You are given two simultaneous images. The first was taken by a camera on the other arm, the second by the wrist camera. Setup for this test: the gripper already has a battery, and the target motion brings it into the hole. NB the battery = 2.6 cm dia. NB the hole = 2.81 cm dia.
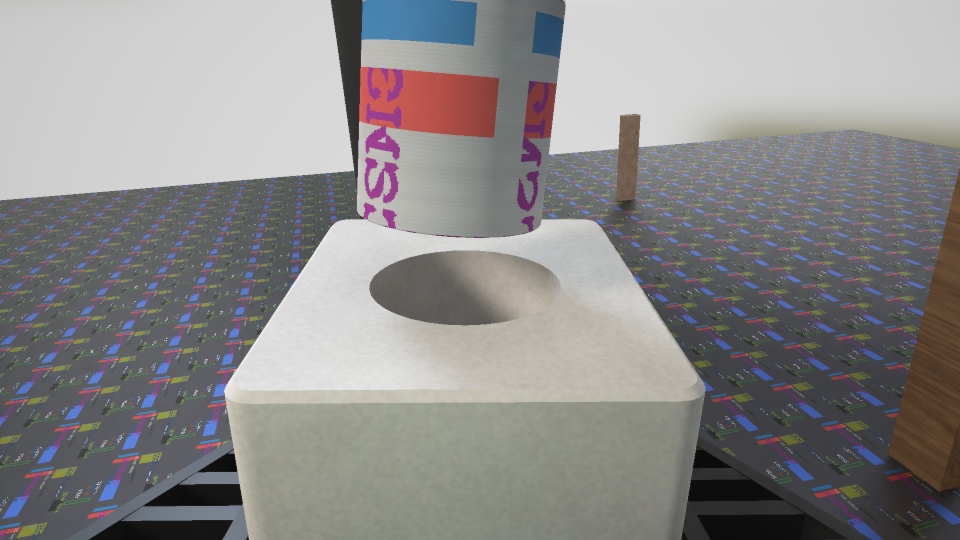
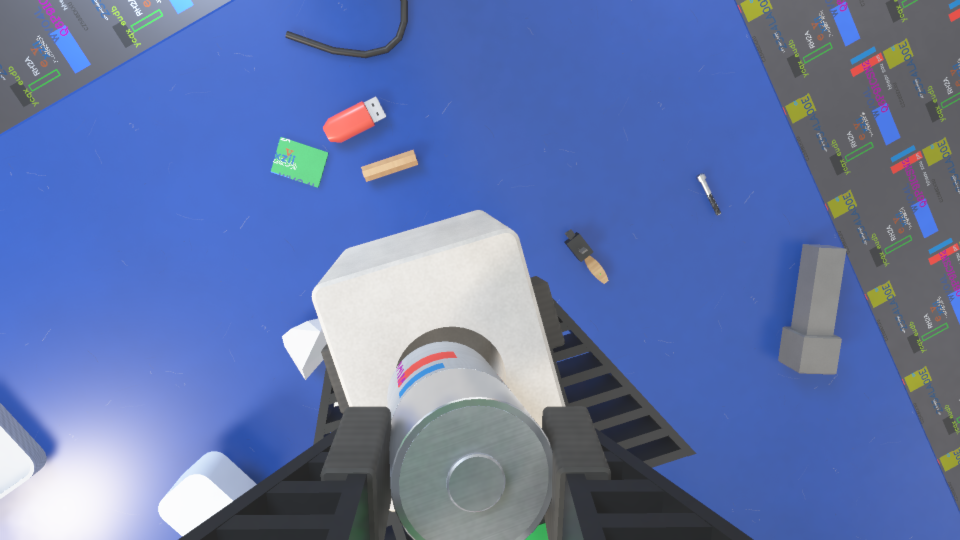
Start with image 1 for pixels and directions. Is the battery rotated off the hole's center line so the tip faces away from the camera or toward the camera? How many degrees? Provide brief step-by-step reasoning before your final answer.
If it were straight, the battery would be seen about 73° from end-on
It's seen about 78° from end-on
Its back end leans 78 - 73 = 5° away from the camera, so its tip points toward the camera
=> Toward, 5°

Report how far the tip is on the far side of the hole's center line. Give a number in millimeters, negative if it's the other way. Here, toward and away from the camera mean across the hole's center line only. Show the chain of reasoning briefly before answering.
Image 1: tip at (449, 216), hole at (465, 282)
Image 2: tip at (443, 396), hole at (450, 381)
Let g be the gap along the axis, d the offset away from image 1's camera, and s the offset to the right in image 1
s ≈ -2.2 mm
In image 1 it looks 9.4 mm out along the axis: 0.92 g + 0.39 d + 0.01 s = 9.4
In image 2 it looks 3.1 mm out along the axis: 0.34 g - 0.93 d - 0.13 s = 3.1
Solving: g = 10.0 mm, d = 0.6 mm
=> 0.6

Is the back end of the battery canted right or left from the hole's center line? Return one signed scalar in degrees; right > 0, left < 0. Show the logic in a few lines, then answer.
Tip at (449, 216)
20 mm back along its center line: (460, 70)
If it were straight, that would be at (447, 69)
The difference has a component of 12.1 px right
At about 7.58 px/mm, that's 12.1 / 7.58 = 1.6 mm
Its back end leans asin(1.6 / 20) = 5° that way, so its tip points left
=> 5
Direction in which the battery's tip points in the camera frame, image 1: [-0.08, 0.95, 0.29]
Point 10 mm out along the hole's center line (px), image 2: (453, 395)
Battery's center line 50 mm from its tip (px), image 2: (475, 480)
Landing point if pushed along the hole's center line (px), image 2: (441, 381)
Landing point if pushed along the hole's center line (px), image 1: (450, 281)

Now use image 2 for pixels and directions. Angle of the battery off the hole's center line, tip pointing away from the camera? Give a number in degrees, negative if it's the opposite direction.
5

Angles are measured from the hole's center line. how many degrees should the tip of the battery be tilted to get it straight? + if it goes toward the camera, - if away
+5°
